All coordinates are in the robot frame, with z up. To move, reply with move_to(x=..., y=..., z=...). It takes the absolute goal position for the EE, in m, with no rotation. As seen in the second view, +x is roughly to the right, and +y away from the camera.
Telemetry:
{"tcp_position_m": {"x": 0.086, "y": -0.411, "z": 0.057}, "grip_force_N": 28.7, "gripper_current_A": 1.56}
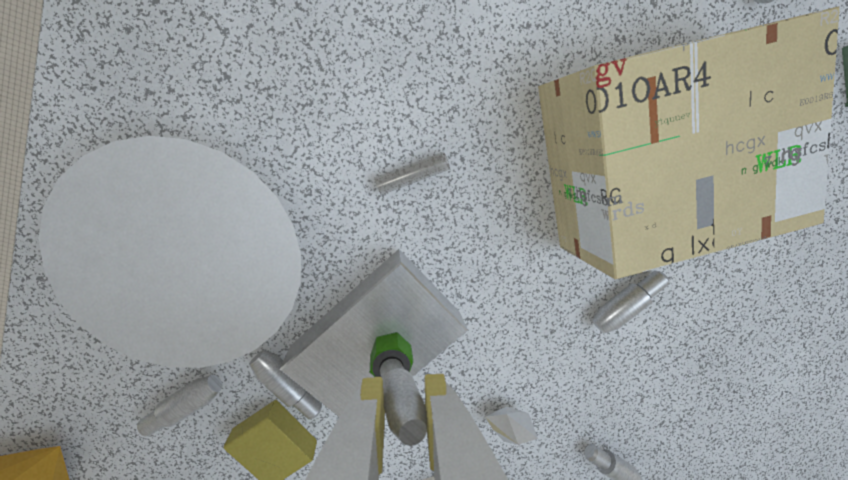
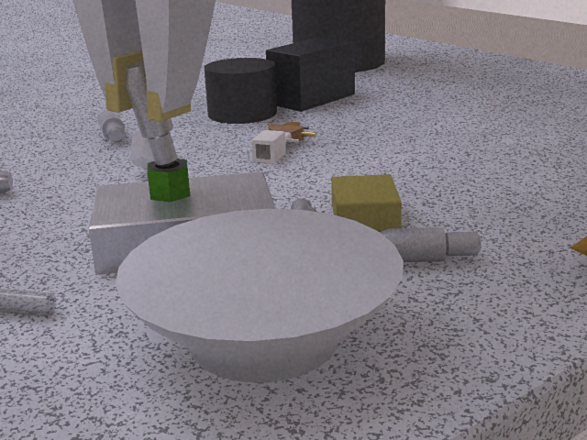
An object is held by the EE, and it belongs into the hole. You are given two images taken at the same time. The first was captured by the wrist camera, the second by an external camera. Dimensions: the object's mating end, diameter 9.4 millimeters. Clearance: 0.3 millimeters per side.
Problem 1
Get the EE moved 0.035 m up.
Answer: move_to(x=0.086, y=-0.411, z=0.092)
